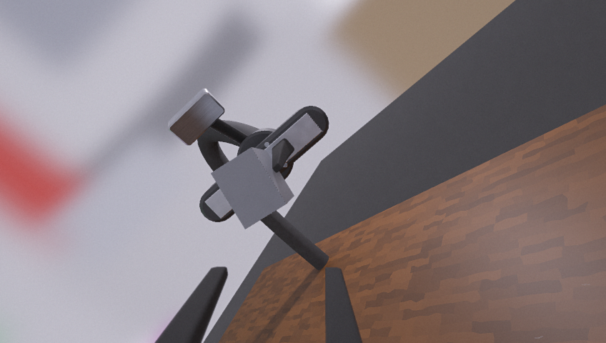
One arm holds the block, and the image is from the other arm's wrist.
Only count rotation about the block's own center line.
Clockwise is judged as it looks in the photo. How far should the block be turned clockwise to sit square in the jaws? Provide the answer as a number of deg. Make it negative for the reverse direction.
-9

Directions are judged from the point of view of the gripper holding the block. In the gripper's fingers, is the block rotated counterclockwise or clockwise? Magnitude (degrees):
9° counterclockwise

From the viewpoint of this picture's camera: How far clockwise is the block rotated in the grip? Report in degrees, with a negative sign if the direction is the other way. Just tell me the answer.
+9

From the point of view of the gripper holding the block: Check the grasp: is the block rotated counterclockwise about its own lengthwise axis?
Yes
